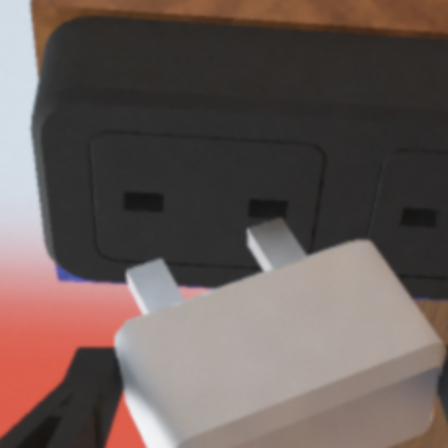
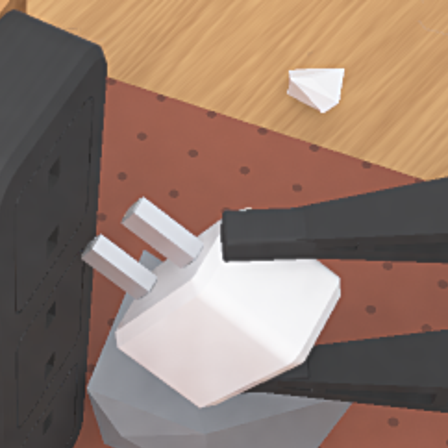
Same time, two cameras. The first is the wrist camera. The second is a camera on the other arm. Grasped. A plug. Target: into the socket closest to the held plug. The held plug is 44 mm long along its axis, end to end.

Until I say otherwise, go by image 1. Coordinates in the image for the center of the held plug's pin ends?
[204, 249]

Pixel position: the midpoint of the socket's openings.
[206, 205]

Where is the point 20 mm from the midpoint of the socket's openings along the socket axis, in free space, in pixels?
[201, 291]

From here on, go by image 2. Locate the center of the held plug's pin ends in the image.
[109, 227]

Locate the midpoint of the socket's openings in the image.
[53, 209]

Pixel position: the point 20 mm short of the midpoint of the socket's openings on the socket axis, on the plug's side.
[139, 248]

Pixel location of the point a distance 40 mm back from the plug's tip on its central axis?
[260, 341]

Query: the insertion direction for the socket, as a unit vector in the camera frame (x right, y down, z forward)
[-0.87, -0.44, 0.20]

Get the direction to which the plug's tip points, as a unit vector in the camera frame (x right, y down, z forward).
[-0.80, -0.56, -0.21]

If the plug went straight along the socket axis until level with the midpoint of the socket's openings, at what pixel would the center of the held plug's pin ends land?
[57, 204]

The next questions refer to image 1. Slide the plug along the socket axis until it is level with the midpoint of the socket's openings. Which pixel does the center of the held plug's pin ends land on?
[207, 198]

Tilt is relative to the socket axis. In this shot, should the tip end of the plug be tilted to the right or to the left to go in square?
It should be tilted to the right.

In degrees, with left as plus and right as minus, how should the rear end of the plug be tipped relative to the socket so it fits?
+25°

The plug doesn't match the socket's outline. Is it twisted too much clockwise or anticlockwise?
anticlockwise

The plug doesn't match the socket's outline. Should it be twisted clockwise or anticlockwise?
clockwise

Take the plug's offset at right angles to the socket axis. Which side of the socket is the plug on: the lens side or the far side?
the lens side

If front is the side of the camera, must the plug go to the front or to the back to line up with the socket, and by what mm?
To the back, 1.7 mm.

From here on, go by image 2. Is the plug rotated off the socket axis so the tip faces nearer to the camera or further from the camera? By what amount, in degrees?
Nearer, 22 degrees

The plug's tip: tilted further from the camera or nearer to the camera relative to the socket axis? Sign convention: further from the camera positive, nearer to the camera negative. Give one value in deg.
-22
